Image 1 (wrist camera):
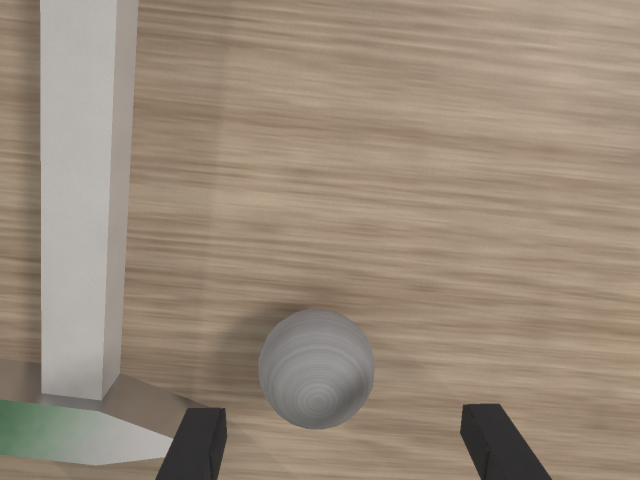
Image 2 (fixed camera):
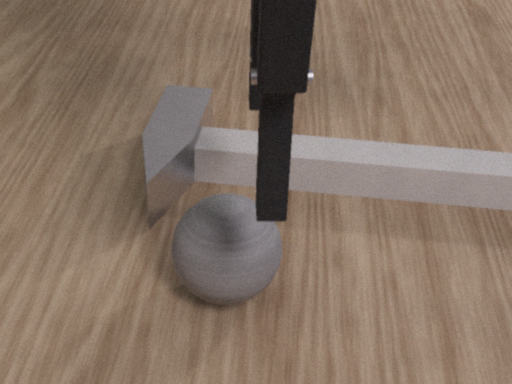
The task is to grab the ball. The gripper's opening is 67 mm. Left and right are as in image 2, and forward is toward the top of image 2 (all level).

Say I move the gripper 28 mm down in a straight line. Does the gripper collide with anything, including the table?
No
